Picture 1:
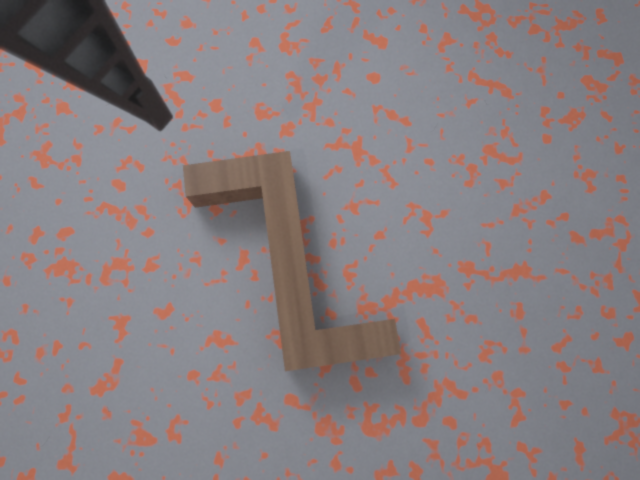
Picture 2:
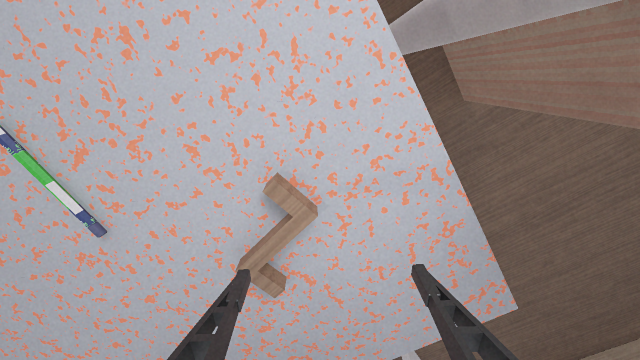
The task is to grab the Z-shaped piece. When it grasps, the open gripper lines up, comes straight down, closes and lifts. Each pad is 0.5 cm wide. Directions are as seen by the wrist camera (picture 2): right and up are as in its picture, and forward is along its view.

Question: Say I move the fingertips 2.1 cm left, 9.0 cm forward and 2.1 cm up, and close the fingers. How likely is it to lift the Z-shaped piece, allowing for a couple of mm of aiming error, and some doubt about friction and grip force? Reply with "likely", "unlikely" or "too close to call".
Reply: likely

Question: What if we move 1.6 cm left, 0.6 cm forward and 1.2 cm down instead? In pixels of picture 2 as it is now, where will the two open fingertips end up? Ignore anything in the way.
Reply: (225, 291) and (379, 287)

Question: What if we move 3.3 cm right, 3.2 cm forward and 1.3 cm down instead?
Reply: (311, 276) and (442, 272)

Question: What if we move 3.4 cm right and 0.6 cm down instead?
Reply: (311, 284) and (472, 280)

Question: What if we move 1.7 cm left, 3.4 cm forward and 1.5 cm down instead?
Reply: (238, 277) and (368, 273)

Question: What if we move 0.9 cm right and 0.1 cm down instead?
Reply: (267, 275) and (428, 270)

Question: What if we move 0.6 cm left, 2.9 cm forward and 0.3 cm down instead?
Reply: (252, 263) and (386, 259)

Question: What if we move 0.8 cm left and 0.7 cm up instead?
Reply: (235, 262) and (396, 257)

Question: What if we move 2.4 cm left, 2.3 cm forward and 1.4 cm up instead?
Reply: (223, 239) and (361, 235)
